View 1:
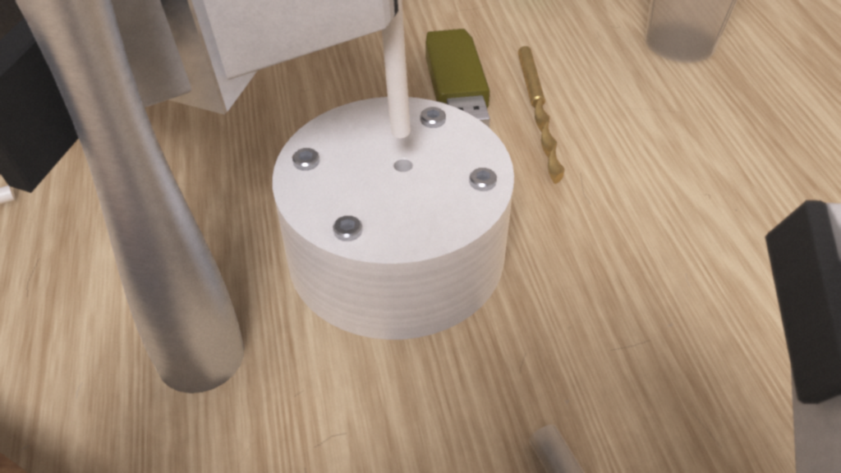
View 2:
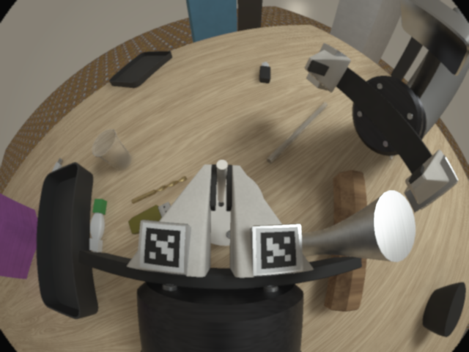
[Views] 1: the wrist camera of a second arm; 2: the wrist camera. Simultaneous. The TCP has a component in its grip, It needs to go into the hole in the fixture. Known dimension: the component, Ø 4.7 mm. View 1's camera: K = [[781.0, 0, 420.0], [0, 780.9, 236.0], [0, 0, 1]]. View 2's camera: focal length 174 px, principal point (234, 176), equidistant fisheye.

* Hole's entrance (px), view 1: (403, 165)
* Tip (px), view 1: (400, 131)
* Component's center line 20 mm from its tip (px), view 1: (395, 67)
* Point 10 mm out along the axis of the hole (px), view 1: (402, 135)
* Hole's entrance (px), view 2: (220, 203)
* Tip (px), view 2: (221, 199)
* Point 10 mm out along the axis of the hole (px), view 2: (219, 200)
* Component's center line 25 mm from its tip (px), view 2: (221, 186)
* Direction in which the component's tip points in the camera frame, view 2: [-0.08, 0.41, 0.91]
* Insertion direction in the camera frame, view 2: [0.02, 0.41, 0.91]
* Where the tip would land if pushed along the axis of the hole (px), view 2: (222, 203)
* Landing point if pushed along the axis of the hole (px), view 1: (401, 168)

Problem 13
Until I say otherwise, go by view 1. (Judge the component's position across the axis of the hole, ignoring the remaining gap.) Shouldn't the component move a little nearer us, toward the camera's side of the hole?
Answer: No

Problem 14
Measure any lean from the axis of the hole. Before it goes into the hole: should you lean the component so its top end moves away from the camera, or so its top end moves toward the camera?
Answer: away

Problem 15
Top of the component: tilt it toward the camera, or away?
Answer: Away

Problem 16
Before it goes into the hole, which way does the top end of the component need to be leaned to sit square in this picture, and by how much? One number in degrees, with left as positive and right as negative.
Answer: -2°

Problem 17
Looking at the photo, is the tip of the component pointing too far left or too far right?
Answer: It's pointing too far right.
